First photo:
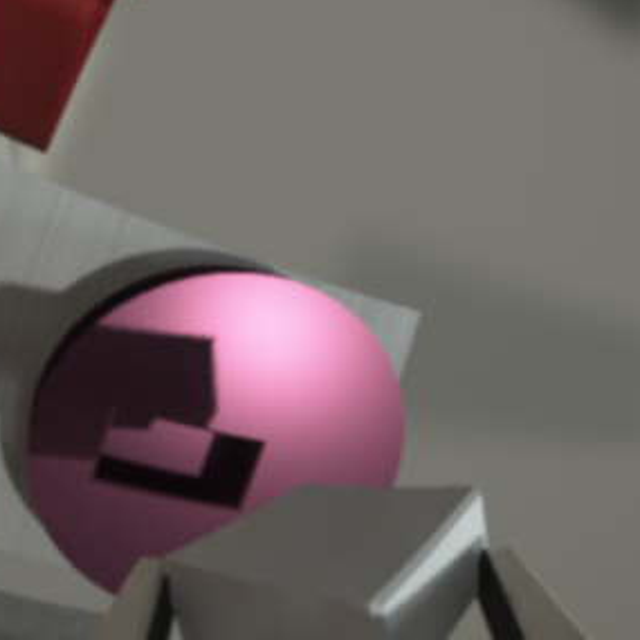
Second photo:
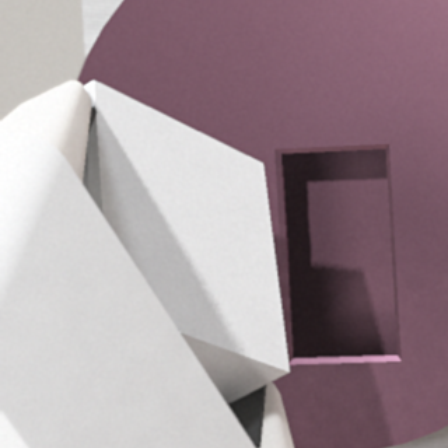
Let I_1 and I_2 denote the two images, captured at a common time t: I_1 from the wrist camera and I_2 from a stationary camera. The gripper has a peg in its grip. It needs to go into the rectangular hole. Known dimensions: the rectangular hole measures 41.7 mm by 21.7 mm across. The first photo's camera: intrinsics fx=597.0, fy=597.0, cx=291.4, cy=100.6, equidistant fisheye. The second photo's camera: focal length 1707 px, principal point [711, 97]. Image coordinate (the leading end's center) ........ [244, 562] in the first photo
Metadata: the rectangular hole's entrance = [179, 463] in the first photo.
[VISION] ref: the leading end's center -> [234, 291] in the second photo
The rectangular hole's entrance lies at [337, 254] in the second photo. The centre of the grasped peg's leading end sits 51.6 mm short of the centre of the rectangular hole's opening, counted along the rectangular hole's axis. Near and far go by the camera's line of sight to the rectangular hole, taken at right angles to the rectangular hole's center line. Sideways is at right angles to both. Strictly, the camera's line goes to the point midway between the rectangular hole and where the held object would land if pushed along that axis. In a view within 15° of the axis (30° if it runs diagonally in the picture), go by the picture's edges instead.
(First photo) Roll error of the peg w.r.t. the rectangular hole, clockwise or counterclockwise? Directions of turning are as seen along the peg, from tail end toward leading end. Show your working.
Across its leading end, its midline runs from [236, 522] to [253, 599]
Matched to the rectangular hole, that would run from [248, 519] to [241, 604]
So it's rolled about 22° counterclockwise
Answer: counterclockwise
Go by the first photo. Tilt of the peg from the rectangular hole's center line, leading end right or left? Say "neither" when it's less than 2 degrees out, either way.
left
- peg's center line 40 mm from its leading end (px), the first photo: [442, 588]
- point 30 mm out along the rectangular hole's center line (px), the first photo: [209, 516]
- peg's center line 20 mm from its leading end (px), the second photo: [147, 256]
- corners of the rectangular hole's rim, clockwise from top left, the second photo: [279, 153], [384, 149], [396, 356], [291, 359]
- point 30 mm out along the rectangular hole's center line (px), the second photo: [285, 276]
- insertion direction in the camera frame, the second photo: [0.10, -0.04, 0.99]
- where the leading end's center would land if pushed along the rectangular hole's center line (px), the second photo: [332, 252]
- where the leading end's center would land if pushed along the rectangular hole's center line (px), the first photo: [182, 459]
